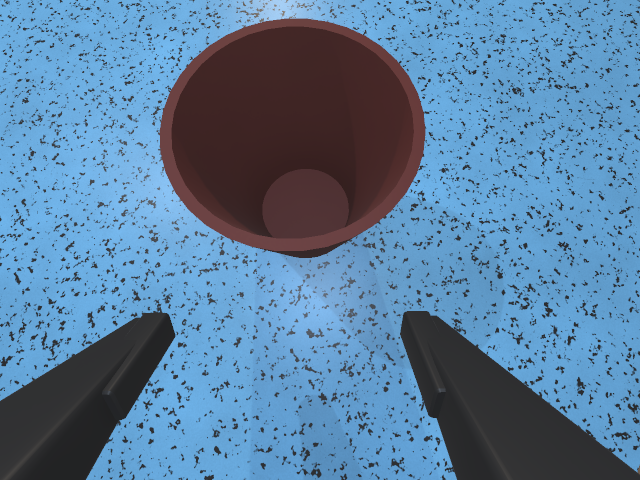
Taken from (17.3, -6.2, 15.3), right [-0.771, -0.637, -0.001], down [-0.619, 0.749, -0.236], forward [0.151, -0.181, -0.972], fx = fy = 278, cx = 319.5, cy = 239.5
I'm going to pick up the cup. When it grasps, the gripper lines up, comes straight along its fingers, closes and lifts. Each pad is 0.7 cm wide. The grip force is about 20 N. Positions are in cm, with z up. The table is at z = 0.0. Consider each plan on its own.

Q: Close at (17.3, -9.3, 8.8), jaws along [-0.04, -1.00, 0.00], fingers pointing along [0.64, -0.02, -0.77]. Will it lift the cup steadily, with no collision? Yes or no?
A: No

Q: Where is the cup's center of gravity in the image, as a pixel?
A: (301, 182)

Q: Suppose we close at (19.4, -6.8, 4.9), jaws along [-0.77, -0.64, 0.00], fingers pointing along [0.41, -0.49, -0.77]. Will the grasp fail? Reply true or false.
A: true
